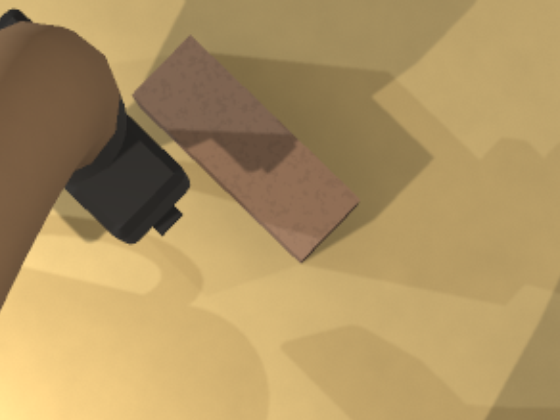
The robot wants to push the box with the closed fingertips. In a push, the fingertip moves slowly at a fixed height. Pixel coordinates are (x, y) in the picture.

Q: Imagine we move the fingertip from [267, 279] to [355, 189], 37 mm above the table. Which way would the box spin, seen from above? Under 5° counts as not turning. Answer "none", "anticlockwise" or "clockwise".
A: anticlockwise
